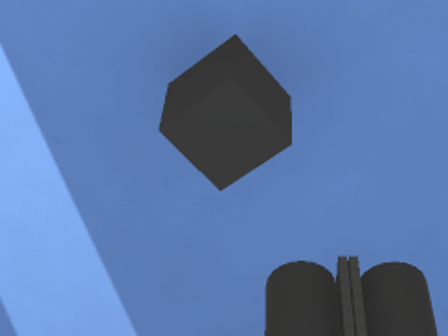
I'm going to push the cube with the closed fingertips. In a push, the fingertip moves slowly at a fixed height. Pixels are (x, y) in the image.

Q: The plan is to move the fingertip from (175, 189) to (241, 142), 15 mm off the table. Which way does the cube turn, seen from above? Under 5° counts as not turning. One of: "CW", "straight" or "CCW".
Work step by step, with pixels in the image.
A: In the image, it goes mostly right.
The center of mass is at (227, 113).
The push's line passes below the center of mass.
Pushing right, below the center of mass, turns it counterclockwise.
Answer: CCW
